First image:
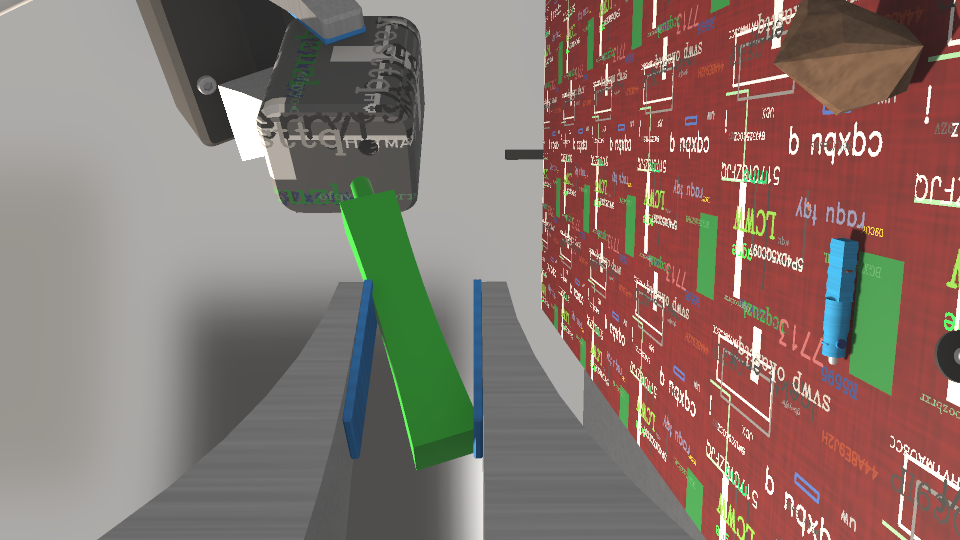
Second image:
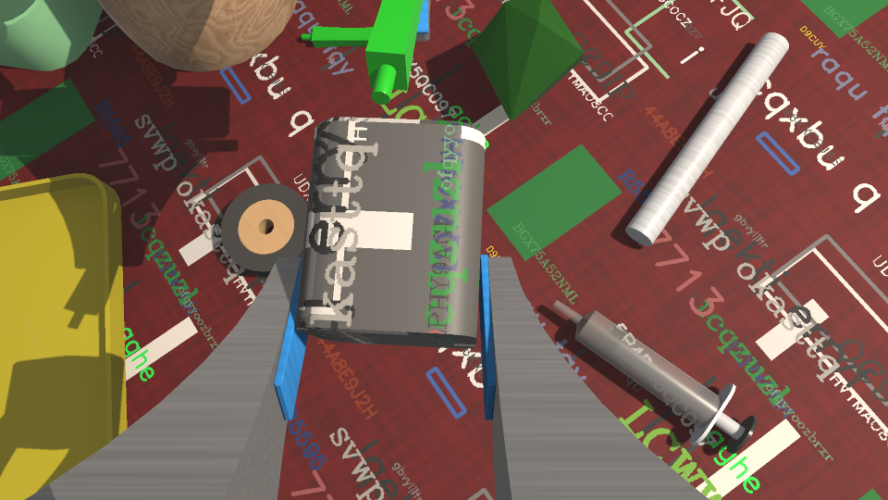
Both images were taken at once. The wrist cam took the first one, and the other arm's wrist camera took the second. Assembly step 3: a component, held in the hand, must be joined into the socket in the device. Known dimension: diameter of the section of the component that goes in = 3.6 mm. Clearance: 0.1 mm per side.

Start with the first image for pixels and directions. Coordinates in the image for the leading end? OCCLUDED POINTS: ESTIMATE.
(360, 183)
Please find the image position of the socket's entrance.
(368, 147)
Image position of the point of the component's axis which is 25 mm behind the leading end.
(396, 292)
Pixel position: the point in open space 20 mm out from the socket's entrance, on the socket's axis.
(357, 221)
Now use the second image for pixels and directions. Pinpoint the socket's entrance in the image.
(384, 160)
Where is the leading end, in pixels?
(380, 98)
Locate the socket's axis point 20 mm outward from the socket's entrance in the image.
(392, 59)
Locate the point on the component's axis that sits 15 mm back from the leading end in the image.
(394, 41)
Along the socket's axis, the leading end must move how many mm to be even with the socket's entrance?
12.2 mm
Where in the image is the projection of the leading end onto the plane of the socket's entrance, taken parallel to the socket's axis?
(375, 160)
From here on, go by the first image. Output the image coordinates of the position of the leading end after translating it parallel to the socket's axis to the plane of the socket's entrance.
(367, 140)
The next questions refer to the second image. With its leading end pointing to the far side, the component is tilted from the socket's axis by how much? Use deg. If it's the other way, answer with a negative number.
-18
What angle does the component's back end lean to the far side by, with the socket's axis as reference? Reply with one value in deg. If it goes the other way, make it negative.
+18
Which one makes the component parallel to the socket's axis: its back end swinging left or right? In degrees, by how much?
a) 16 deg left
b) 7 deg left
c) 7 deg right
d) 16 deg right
b
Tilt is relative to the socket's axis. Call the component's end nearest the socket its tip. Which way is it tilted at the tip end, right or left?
left
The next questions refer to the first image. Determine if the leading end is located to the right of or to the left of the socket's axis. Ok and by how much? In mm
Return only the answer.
0.4 mm left
